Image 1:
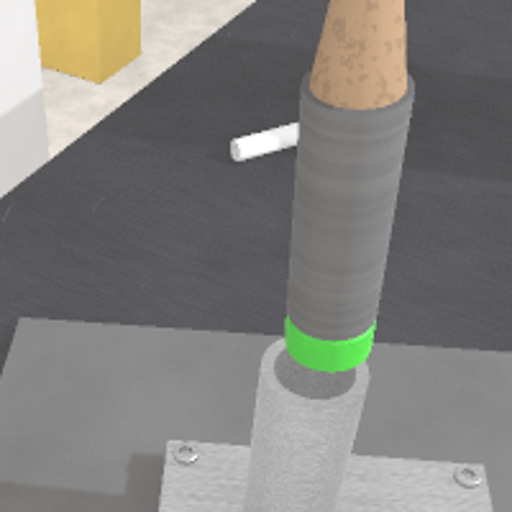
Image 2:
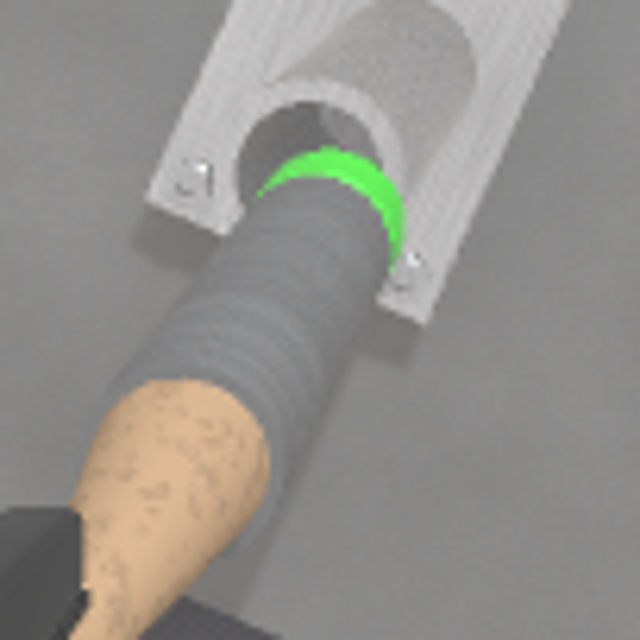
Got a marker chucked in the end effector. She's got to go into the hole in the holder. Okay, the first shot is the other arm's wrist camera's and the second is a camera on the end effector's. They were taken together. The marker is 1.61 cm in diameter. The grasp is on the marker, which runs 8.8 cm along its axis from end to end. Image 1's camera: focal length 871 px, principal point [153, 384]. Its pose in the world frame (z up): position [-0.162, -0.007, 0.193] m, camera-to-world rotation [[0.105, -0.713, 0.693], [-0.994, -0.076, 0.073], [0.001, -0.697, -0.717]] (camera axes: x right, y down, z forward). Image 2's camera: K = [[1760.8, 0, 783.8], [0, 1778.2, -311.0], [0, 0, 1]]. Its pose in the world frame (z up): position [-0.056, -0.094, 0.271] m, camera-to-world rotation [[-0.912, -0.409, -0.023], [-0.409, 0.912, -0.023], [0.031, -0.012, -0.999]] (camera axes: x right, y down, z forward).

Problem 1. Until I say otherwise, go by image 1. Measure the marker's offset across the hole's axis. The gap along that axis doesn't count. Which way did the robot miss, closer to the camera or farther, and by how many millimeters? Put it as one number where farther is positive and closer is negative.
-5.4 mm
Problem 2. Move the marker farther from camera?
Yes
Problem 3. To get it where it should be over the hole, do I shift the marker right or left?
left
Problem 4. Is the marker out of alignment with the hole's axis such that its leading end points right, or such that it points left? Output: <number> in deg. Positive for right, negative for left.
+3
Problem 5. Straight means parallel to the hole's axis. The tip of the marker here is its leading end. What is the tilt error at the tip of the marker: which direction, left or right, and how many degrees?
Right, 3°
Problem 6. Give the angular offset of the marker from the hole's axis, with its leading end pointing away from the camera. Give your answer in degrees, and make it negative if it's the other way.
+2
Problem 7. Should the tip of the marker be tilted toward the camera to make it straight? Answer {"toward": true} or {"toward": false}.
{"toward": true}
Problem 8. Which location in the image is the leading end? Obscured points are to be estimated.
[327, 344]
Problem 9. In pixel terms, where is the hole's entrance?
[314, 369]
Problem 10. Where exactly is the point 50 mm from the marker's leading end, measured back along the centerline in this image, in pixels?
[355, 102]
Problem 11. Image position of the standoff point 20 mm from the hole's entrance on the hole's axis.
[329, 293]
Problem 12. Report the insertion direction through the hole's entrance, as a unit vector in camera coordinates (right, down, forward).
[0.00, 0.70, 0.72]
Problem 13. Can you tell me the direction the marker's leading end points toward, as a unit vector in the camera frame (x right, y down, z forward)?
[0.06, 0.68, 0.73]
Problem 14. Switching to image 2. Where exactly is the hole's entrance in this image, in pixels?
[308, 175]
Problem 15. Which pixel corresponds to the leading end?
[331, 221]
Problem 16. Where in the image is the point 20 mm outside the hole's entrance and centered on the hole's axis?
[262, 226]
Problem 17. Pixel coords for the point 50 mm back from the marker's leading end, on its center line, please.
[190, 449]
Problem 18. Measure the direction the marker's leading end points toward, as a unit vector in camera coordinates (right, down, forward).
[-0.03, -0.06, 1.00]
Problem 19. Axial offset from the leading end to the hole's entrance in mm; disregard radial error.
12.3 mm
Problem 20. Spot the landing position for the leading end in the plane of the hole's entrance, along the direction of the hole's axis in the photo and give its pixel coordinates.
[356, 190]
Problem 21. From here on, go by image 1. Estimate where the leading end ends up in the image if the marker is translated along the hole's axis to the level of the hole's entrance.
[318, 389]
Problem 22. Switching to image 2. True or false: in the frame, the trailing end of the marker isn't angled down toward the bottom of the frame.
False
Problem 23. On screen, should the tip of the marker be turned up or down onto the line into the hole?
down
